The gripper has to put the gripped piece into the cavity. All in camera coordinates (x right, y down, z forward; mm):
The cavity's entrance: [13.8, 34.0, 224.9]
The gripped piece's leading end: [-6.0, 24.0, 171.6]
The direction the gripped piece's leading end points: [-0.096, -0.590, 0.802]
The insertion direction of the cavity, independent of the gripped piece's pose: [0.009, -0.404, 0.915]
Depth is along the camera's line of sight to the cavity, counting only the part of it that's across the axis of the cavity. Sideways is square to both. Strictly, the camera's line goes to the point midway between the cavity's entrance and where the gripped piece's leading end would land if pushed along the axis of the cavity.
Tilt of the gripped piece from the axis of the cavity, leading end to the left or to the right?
Left
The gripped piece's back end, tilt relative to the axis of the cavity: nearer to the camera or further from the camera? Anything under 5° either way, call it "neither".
Further
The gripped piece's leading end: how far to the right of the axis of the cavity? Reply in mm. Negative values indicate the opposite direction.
-18.7
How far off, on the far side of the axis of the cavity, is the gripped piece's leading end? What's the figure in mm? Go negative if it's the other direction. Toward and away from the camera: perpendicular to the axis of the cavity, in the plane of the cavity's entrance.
-31.2
